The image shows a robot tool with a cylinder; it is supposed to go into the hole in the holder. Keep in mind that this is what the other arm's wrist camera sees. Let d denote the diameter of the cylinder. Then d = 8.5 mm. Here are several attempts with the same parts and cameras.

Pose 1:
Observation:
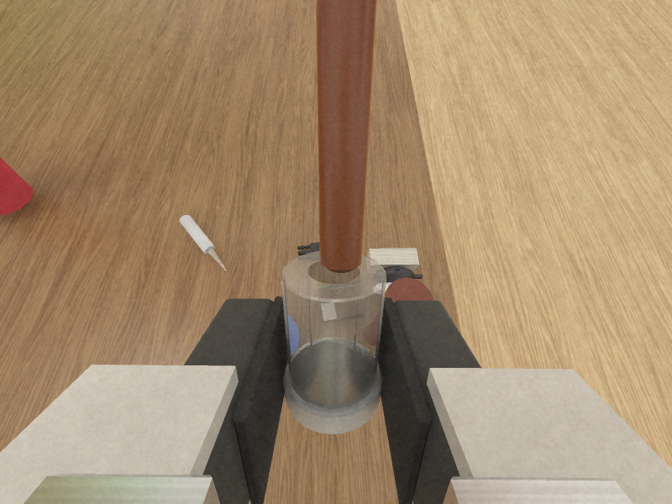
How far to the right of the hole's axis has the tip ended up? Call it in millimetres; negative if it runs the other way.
1
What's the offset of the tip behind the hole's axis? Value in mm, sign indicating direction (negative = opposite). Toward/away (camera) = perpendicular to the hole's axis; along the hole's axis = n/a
1
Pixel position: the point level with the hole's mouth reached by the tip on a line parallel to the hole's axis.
(340, 268)
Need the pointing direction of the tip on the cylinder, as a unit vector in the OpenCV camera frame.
[-0.01, 0.90, 0.43]
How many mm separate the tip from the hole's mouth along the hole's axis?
0 mm

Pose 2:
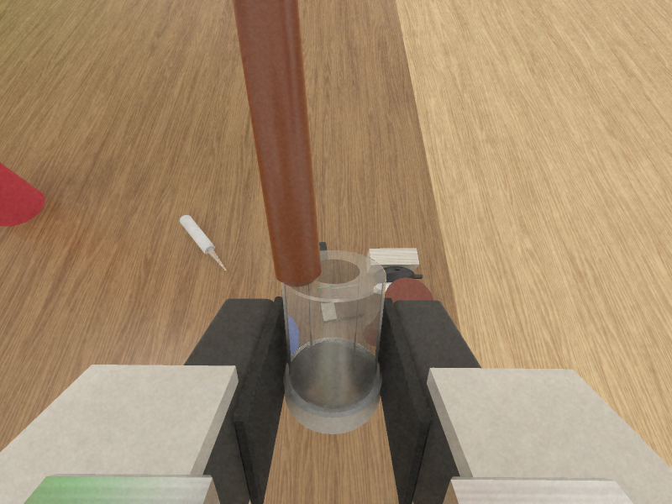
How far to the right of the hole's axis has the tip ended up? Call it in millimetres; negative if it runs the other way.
-7
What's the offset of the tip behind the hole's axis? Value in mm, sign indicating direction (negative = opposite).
-4
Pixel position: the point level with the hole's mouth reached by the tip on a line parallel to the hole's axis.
(299, 281)
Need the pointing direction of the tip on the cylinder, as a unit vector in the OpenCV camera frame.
[0.06, 0.92, 0.38]
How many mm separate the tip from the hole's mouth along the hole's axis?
0 mm

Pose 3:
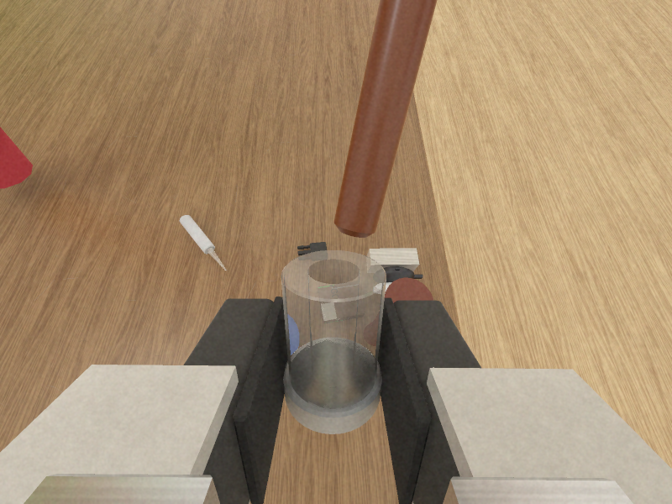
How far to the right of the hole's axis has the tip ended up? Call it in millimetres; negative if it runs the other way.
4
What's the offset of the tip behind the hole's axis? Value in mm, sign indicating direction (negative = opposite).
2
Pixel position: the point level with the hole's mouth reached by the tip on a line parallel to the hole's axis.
(352, 265)
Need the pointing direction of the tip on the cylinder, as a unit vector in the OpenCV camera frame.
[-0.20, 0.92, 0.34]
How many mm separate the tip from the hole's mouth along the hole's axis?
7 mm

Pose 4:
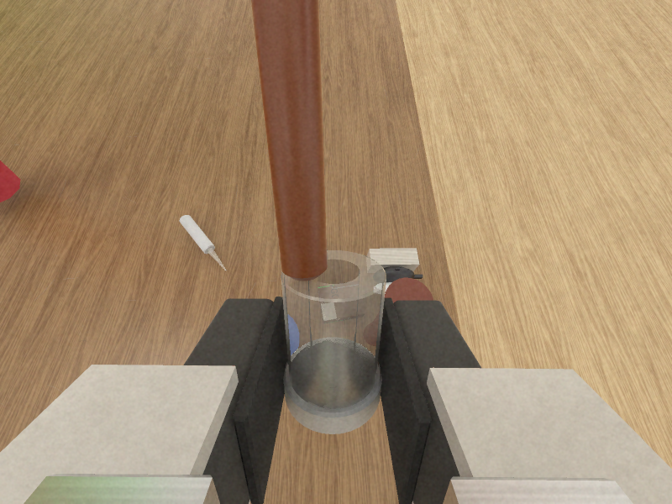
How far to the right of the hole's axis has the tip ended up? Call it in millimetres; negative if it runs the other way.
-6
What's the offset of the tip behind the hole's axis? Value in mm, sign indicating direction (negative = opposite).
-3
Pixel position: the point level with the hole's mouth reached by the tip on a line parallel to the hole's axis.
(305, 278)
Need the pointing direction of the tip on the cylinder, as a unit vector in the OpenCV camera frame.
[0.02, 0.90, 0.43]
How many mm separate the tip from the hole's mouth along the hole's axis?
1 mm

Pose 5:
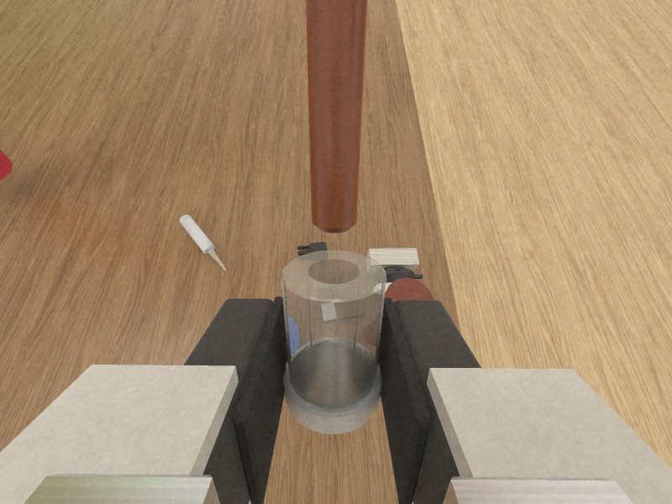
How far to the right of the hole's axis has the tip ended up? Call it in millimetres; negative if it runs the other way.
0
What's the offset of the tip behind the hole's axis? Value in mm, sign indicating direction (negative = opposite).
0
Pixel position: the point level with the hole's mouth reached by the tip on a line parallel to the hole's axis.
(333, 270)
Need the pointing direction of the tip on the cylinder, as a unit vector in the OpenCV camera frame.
[-0.01, 0.90, 0.43]
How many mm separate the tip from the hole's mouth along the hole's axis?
9 mm

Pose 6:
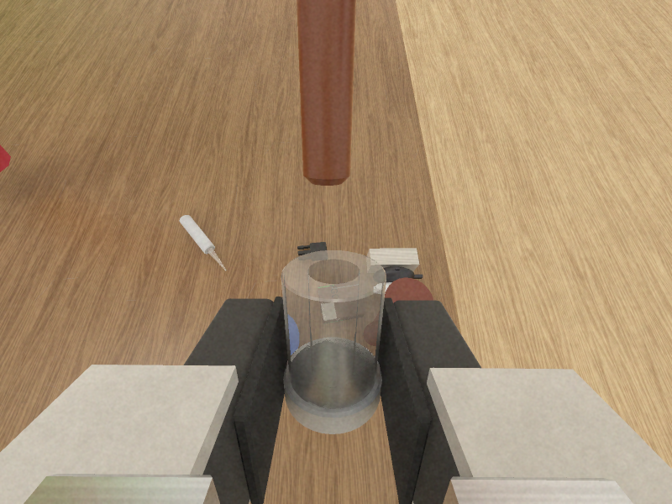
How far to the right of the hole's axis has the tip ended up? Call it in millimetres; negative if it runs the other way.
-1
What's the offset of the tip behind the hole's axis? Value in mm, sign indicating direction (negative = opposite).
2
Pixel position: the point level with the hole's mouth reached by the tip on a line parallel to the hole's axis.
(326, 265)
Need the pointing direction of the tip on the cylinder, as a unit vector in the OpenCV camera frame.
[-0.01, 0.90, 0.43]
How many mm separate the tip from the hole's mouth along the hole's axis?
17 mm

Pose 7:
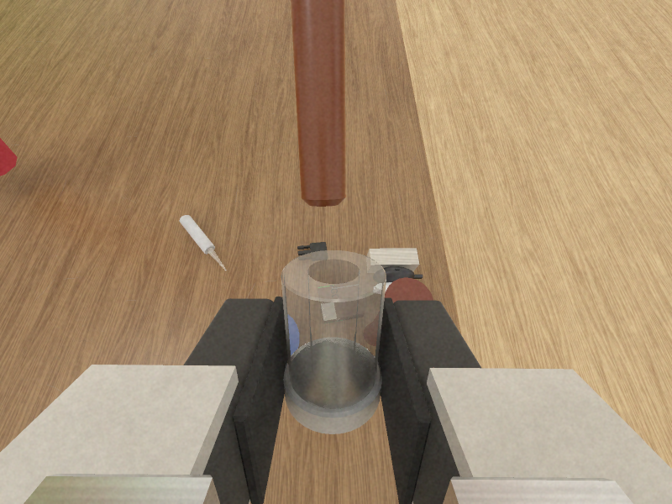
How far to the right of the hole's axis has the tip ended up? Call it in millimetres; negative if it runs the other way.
-2
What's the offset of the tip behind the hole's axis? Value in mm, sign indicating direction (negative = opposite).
3
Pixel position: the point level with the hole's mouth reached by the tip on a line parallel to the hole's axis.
(324, 263)
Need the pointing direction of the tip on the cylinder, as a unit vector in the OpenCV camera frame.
[0.02, 0.95, 0.30]
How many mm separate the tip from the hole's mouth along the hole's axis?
13 mm

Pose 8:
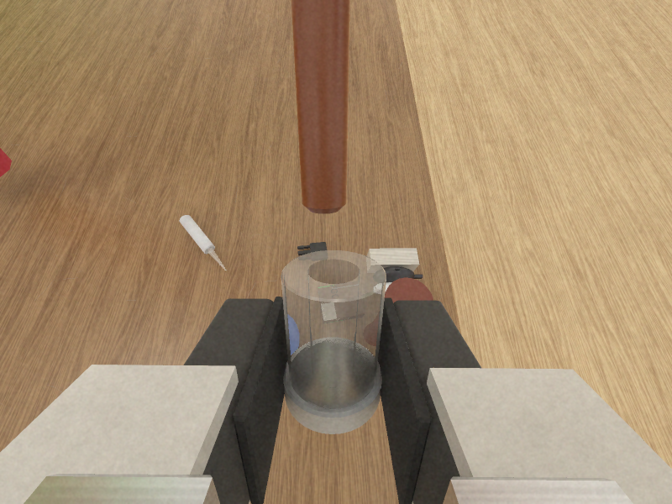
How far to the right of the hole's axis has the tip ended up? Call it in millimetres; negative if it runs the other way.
-2
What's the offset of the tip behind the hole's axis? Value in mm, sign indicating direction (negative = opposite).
3
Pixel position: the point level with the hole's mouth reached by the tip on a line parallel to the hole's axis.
(324, 263)
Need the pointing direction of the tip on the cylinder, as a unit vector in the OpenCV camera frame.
[0.00, 0.90, 0.44]
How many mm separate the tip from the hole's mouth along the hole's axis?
12 mm
